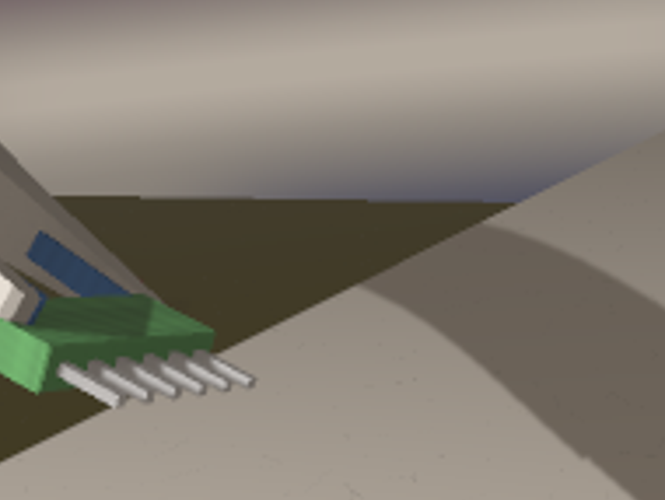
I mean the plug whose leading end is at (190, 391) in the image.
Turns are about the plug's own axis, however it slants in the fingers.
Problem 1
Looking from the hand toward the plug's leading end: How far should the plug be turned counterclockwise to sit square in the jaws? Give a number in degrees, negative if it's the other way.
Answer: 12

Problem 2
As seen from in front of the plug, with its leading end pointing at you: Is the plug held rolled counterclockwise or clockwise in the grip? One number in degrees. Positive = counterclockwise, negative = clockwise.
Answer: 12

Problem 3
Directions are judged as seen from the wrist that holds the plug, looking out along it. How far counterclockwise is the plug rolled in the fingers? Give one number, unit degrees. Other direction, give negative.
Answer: -12

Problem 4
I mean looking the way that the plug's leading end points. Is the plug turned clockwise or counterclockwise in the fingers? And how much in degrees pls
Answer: clockwise, 12 deg
